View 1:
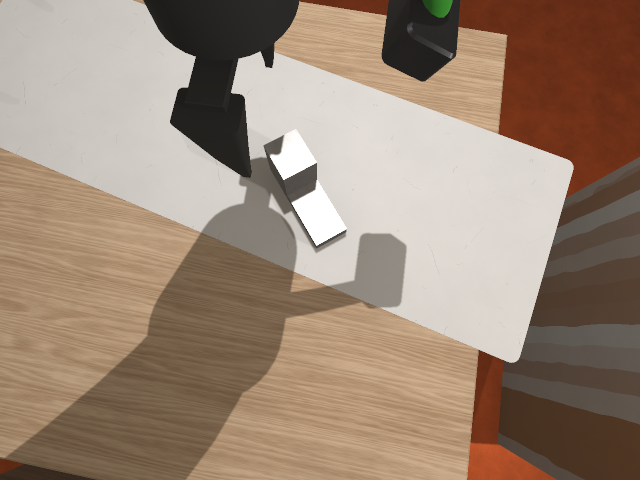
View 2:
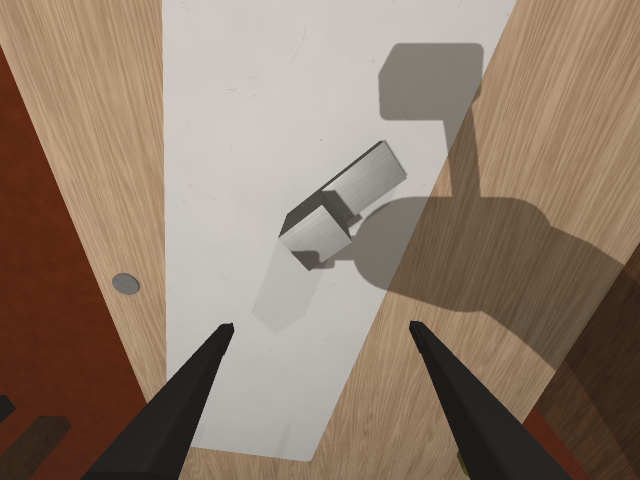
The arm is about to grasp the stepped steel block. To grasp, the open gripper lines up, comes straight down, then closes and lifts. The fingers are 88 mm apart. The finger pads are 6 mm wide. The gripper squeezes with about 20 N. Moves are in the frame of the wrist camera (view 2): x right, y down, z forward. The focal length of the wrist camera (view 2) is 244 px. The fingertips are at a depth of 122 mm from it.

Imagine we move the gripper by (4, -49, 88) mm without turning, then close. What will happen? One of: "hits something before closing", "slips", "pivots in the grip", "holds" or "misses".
slips

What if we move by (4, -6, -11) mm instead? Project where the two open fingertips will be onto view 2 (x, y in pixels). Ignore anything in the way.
(233, 322) and (427, 319)

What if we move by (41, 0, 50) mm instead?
(316, 301) and (441, 300)

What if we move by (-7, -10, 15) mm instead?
(230, 299) and (386, 298)

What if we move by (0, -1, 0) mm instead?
(233, 325) and (409, 323)
